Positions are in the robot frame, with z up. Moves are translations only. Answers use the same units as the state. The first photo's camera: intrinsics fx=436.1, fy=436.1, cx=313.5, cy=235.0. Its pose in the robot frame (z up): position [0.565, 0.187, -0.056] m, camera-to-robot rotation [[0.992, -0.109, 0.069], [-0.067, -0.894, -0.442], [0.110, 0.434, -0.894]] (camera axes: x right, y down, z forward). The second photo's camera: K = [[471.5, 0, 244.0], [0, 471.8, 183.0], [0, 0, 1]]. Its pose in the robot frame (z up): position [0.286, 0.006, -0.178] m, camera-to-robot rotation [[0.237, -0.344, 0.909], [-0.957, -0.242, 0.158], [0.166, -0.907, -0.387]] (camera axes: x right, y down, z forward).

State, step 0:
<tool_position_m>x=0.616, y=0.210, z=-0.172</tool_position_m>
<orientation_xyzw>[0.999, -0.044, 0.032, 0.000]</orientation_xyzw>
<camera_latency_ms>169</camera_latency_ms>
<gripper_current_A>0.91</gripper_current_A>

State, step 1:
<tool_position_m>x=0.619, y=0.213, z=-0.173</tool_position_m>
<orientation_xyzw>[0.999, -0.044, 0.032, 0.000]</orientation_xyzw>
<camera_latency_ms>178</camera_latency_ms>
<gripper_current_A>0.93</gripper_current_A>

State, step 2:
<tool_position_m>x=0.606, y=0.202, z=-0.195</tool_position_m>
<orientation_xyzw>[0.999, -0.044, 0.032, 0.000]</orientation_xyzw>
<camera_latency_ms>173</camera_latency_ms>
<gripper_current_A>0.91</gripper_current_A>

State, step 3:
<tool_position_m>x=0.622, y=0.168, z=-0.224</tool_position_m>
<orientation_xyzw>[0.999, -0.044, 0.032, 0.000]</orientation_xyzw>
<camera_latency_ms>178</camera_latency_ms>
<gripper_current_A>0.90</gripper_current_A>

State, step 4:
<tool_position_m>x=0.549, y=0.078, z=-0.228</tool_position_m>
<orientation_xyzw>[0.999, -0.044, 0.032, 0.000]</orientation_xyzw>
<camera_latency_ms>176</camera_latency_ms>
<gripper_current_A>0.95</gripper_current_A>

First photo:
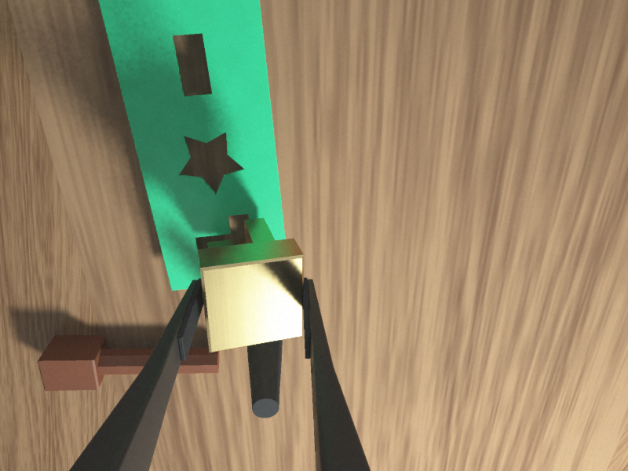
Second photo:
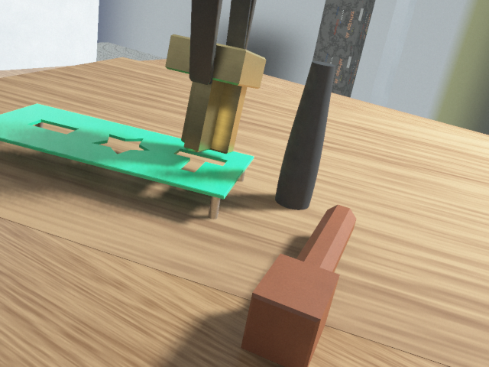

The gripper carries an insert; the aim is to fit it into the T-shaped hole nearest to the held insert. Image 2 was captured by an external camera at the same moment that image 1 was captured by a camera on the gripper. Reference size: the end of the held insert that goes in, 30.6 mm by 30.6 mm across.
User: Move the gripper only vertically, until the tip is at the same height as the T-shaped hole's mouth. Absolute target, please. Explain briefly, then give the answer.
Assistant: Now at x=0.549, y=0.078, z=-0.228
Move by x=0.000, y=0.000, z=-0.006
x: 0.549 + 0.000 = 0.549
y: 0.078 + 0.000 = 0.078
z: -0.228 - 0.006 = -0.234
So: x=0.549, y=0.078, z=-0.234
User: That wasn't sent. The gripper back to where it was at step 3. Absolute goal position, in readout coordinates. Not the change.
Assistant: x=0.622, y=0.168, z=-0.224
